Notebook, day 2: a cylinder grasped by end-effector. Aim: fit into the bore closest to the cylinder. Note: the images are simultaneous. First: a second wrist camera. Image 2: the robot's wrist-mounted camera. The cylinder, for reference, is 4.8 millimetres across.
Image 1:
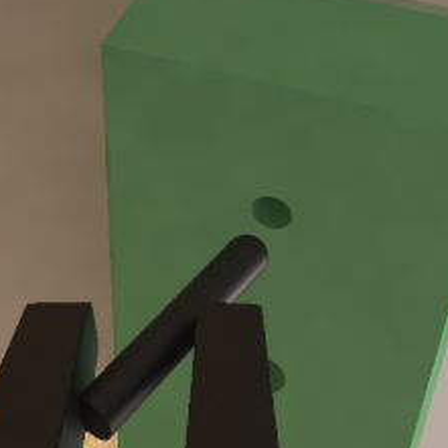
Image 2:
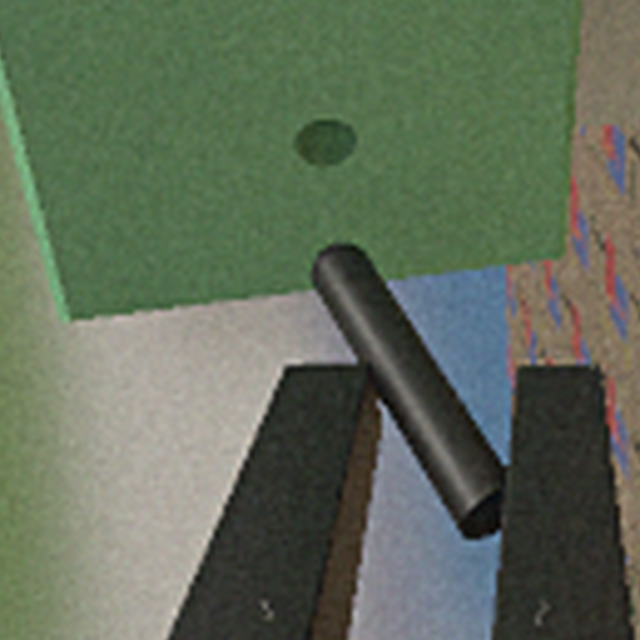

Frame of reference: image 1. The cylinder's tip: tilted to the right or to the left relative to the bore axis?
Right

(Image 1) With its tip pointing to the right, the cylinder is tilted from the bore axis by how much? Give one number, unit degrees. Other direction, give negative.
17.0

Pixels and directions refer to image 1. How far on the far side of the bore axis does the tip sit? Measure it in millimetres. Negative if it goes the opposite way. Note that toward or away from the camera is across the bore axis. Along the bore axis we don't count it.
-3.9

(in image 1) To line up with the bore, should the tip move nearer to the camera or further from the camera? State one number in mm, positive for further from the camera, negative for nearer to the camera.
3.9
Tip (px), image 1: [258, 243]
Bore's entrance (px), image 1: [271, 212]
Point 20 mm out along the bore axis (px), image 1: [219, 341]
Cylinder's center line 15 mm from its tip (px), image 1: [174, 332]
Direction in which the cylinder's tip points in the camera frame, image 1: [0.54, -0.51, 0.67]
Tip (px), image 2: [330, 254]
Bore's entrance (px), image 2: [326, 143]
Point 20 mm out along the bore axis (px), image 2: [351, 323]
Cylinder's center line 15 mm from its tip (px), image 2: [412, 385]
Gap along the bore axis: 9.0 mm
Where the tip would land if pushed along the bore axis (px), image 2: [320, 179]
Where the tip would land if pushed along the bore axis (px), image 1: [280, 190]
